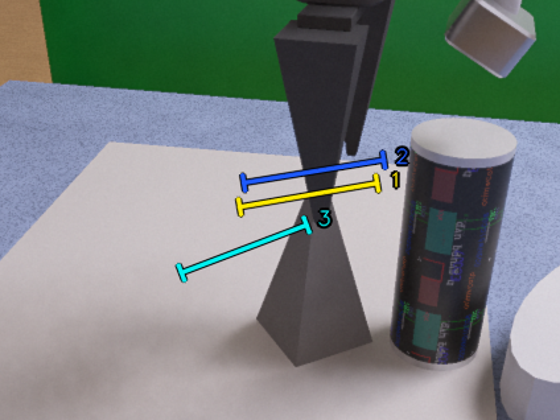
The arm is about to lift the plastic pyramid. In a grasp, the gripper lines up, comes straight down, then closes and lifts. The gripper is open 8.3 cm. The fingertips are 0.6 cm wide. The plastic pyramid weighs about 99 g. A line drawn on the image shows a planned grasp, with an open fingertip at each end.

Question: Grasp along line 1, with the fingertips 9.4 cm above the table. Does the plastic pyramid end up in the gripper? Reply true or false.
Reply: true
